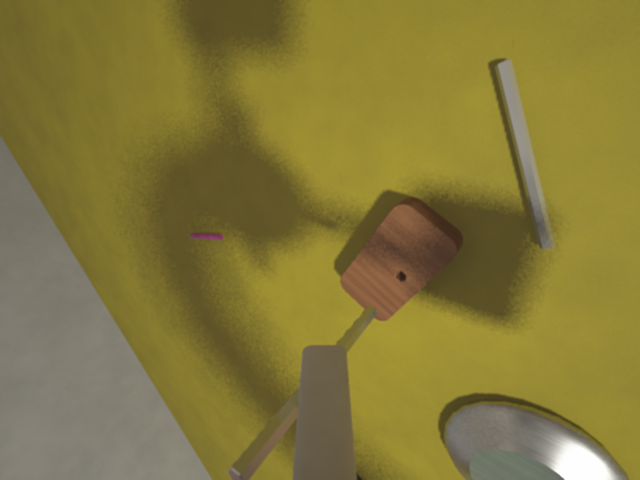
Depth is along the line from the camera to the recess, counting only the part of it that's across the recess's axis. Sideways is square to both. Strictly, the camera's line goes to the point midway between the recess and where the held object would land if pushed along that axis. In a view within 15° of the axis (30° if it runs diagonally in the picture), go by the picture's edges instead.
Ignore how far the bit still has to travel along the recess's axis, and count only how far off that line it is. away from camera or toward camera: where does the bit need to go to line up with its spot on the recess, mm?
away from camera, 6.8 mm

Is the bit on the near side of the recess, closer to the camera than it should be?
Yes

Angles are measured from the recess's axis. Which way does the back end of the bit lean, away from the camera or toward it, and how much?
Toward the camera, 4 degrees.

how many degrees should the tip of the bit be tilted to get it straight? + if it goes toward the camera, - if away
+4°
